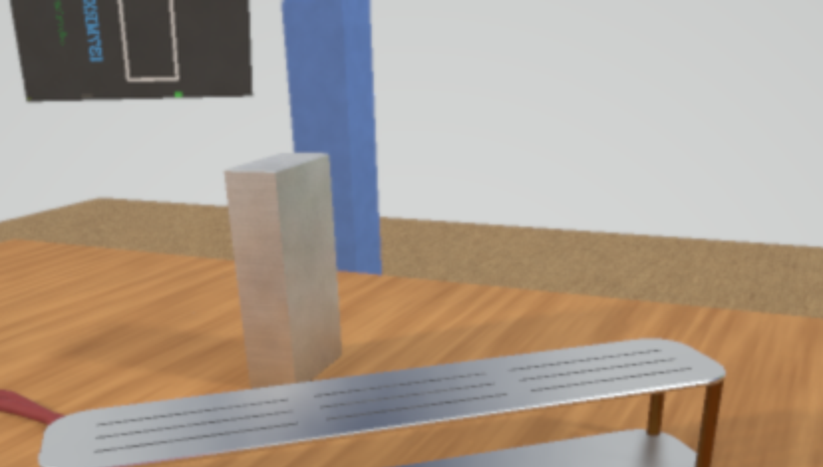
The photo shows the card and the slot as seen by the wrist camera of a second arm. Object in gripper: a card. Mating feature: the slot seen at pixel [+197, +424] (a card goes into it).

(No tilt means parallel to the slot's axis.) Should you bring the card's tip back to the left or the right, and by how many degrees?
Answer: The right, 3°
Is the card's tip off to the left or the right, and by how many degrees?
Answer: The left, 3°
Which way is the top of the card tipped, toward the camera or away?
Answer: toward
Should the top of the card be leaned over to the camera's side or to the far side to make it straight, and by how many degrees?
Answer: To the far side, 5 degrees.
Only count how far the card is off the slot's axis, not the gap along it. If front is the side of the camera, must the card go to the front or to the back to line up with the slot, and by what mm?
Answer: To the front, 5.3 mm.
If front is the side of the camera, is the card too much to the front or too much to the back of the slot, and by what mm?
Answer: Too much to the back, 5.3 mm.
